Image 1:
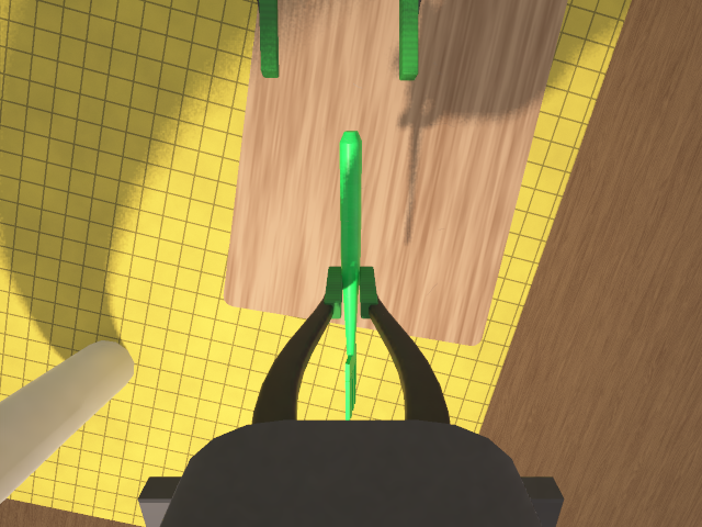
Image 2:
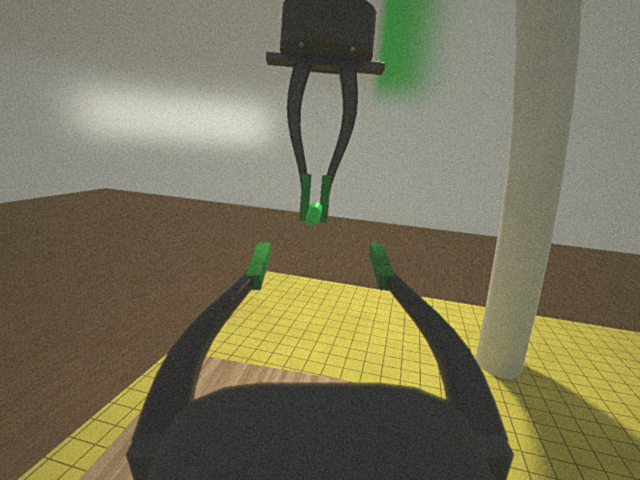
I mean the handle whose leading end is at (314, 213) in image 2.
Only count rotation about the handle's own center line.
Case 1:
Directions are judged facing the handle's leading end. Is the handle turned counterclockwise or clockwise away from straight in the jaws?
clockwise
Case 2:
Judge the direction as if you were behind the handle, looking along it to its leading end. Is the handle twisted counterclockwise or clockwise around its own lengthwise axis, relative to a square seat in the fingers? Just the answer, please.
counterclockwise
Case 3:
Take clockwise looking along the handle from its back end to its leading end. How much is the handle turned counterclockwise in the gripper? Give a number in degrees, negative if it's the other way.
11
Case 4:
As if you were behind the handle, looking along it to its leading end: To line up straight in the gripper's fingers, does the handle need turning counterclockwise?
no
